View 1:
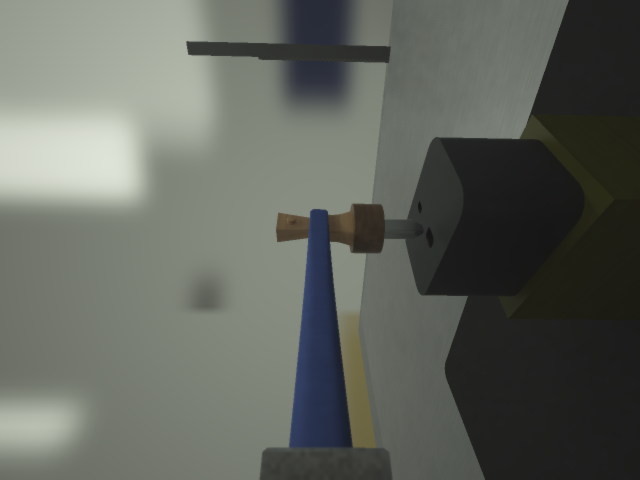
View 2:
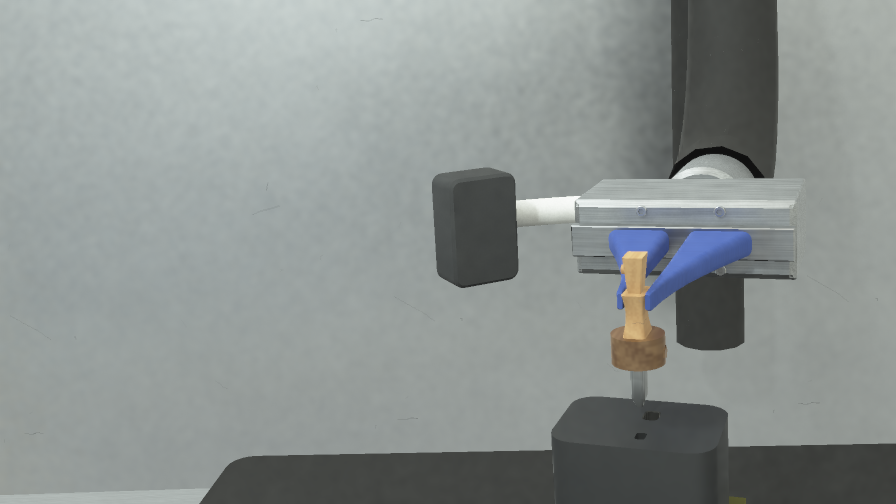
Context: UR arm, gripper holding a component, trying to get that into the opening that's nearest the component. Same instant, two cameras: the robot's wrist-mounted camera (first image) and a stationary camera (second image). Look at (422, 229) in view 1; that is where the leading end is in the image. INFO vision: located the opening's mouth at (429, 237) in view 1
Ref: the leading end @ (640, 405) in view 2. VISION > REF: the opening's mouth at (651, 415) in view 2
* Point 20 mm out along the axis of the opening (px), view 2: (649, 365)
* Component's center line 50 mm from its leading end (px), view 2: (635, 276)
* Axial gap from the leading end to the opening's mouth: 4 mm
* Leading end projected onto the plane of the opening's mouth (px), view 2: (640, 415)
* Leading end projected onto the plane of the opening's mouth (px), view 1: (431, 229)

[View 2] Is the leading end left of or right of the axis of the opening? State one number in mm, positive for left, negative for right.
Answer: 4

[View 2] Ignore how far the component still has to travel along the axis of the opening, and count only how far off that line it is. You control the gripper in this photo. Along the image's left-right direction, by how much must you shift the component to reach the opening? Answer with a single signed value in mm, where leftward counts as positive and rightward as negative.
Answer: -4 mm

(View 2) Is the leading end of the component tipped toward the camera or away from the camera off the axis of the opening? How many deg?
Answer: 0°

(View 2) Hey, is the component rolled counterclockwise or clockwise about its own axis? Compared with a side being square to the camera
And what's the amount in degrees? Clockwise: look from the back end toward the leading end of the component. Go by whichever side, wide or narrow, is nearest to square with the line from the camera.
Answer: Clockwise, 13°

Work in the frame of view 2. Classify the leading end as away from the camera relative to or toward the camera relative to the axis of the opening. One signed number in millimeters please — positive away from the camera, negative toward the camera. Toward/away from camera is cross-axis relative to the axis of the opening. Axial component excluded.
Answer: 0
